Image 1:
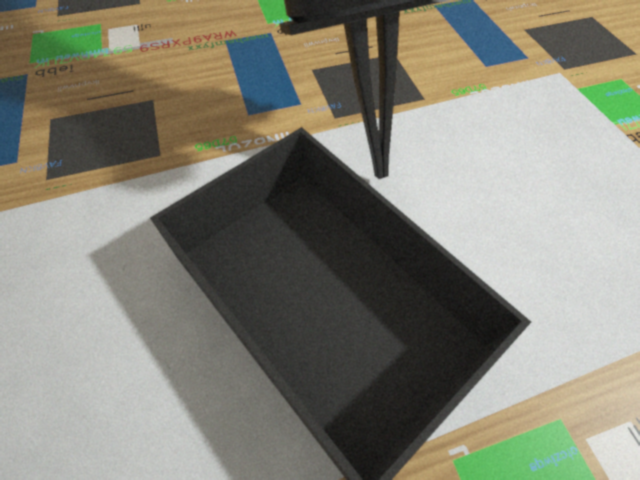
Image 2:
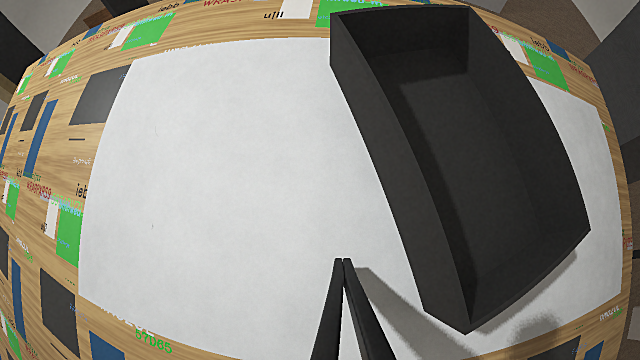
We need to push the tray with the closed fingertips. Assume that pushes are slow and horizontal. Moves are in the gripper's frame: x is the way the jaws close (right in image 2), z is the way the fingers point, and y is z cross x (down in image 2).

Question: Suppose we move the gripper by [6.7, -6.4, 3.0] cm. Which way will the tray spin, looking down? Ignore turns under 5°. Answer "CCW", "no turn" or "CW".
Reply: no turn

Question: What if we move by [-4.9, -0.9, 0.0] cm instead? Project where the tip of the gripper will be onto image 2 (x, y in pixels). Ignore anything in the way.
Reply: [258, 247]

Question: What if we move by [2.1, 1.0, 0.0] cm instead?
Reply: [376, 278]

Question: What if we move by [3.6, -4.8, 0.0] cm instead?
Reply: [410, 185]
